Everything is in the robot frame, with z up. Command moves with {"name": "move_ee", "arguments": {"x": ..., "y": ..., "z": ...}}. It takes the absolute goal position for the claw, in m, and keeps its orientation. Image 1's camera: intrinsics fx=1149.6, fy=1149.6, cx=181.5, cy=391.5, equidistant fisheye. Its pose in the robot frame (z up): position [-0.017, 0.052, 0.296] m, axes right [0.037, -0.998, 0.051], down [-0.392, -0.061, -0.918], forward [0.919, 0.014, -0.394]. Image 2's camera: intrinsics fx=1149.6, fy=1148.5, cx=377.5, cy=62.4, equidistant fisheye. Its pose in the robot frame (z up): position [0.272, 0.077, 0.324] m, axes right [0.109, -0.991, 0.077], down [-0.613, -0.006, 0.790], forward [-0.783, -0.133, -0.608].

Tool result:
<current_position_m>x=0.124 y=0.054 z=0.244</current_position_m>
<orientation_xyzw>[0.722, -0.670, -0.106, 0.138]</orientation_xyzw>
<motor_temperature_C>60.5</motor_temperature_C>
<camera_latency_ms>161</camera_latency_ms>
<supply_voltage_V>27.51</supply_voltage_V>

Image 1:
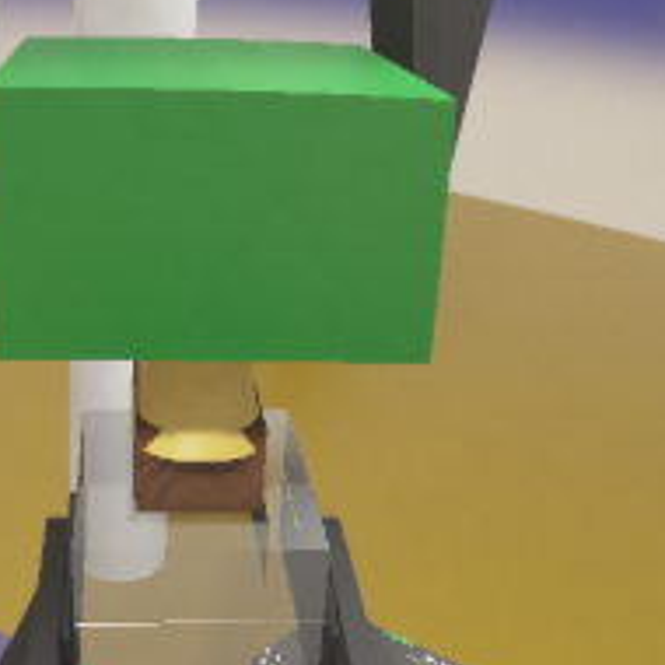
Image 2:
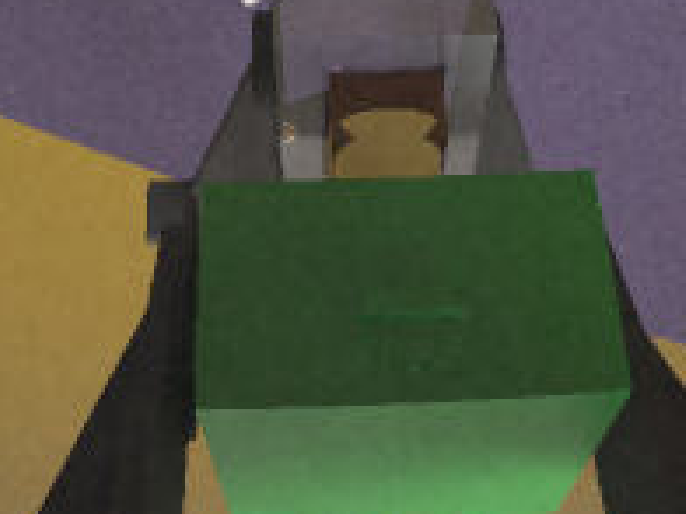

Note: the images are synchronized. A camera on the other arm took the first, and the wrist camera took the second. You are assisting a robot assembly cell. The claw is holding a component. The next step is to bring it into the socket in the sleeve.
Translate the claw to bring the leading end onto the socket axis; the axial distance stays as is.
{"name": "move_ee", "arguments": {"x": 0.123, "y": 0.054, "z": 0.244}}
